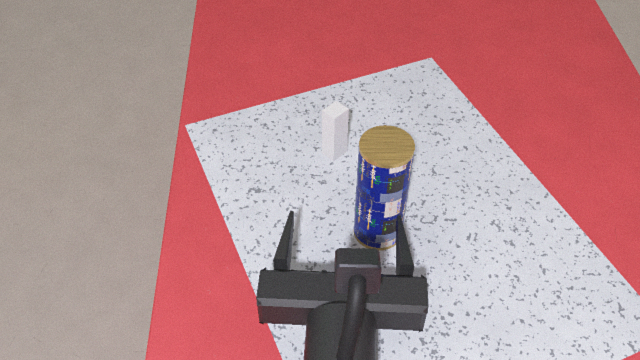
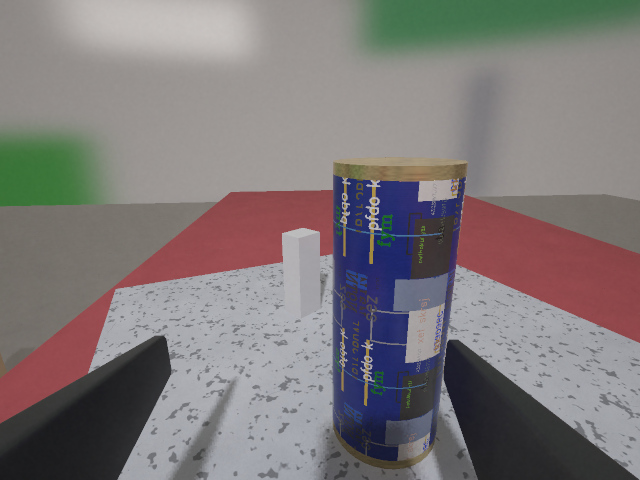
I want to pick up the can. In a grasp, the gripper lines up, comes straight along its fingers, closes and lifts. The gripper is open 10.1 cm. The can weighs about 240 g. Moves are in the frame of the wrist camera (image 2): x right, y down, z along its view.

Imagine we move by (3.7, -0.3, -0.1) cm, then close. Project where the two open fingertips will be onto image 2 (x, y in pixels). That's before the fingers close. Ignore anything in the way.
(267, 347) and (547, 351)

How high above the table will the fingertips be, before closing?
6.9 cm

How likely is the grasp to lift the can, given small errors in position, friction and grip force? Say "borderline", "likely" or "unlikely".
unlikely

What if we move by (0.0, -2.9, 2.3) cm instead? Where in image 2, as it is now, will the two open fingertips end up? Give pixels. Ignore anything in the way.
(192, 269) and (424, 271)

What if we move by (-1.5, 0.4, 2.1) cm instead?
(157, 346) and (391, 350)

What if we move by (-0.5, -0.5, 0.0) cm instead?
(155, 340) and (431, 343)
